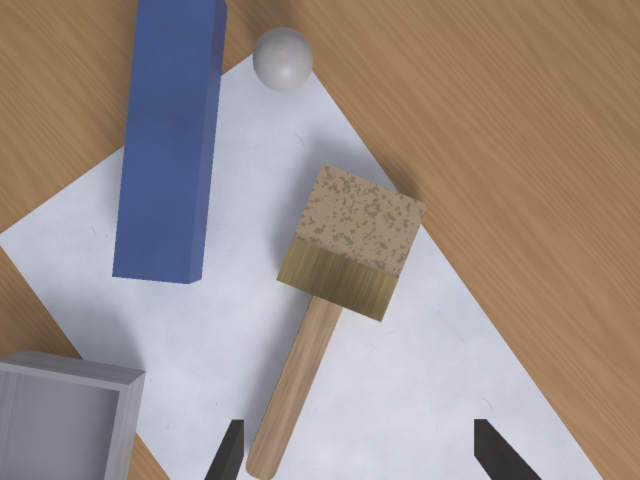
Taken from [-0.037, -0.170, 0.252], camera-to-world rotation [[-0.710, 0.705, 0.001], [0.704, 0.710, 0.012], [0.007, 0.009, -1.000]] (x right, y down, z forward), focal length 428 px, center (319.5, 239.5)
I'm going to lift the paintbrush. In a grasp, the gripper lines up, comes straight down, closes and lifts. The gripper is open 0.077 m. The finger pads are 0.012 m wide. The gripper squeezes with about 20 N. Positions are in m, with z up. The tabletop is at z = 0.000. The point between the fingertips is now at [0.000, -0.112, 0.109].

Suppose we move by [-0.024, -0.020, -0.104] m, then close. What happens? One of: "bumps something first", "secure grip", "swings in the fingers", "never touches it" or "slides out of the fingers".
secure grip

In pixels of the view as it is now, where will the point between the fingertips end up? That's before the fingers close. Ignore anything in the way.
[346, 298]

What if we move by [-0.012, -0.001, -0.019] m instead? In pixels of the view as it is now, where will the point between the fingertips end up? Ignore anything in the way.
[373, 388]

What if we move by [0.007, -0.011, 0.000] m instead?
[322, 427]

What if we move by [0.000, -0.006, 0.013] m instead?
[349, 441]
